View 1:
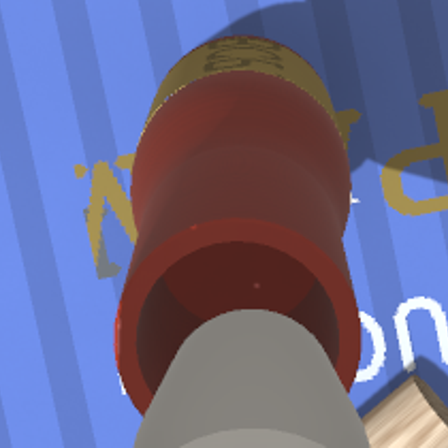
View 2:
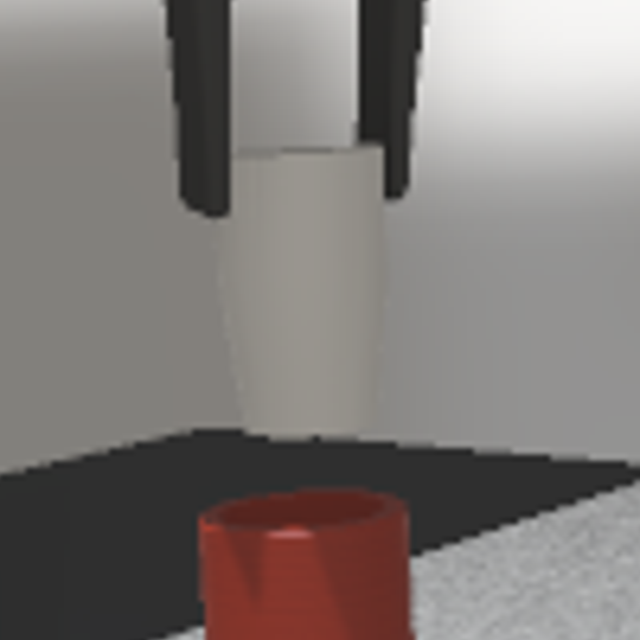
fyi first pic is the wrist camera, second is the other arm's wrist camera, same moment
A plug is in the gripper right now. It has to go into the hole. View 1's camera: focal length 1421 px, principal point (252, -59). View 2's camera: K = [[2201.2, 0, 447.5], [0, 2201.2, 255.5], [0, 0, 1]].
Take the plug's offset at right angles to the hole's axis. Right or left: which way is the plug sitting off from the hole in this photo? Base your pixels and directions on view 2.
right
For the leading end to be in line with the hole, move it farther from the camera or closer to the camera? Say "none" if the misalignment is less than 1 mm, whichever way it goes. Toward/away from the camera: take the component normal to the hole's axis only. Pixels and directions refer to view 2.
none
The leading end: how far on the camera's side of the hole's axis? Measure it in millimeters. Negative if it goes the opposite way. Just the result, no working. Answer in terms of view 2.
0.4
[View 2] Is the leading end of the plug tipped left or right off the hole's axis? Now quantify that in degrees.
0 degrees
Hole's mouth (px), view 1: (237, 341)
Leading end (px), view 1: (251, 390)
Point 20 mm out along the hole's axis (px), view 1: (236, 413)
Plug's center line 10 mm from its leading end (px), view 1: (251, 430)
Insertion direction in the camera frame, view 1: [0.00, -0.08, 1.00]
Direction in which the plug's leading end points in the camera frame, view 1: [0.00, -0.08, 1.00]
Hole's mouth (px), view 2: (302, 510)
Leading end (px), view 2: (311, 425)
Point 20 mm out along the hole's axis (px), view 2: (293, 362)
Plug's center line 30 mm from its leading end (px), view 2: (298, 202)
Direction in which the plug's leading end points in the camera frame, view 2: [0.05, 0.99, 0.09]
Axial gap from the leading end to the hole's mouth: 11.4 mm
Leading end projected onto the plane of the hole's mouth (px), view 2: (316, 509)
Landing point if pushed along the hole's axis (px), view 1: (251, 351)
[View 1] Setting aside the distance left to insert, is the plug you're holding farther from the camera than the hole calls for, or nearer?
Farther
